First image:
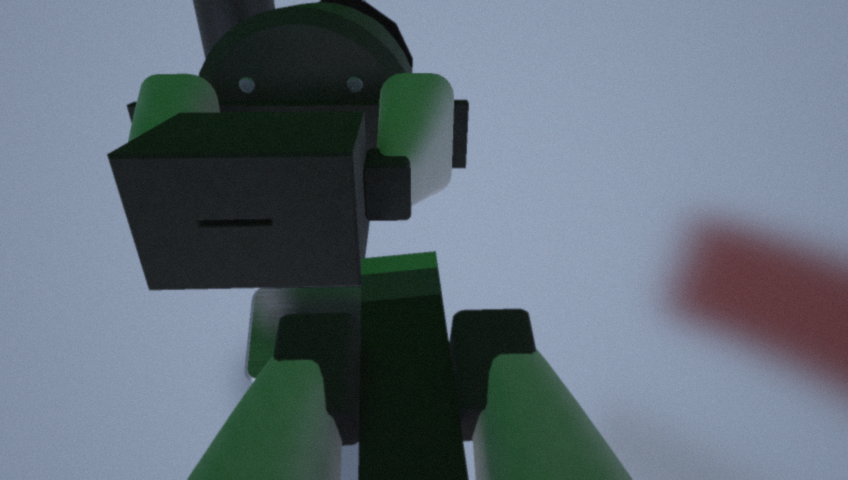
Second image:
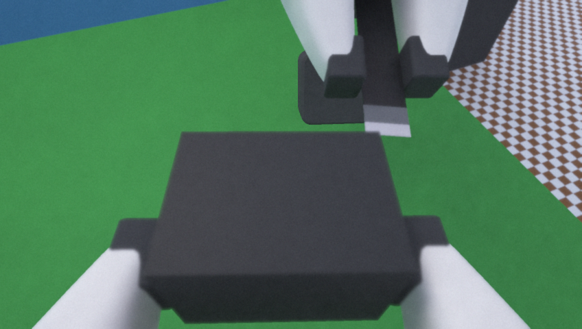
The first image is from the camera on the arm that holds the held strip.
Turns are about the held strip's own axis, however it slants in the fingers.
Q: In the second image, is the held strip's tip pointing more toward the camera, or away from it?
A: toward
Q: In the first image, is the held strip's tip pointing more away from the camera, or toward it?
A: away
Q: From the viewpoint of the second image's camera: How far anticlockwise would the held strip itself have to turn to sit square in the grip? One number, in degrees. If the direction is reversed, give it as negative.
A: 4
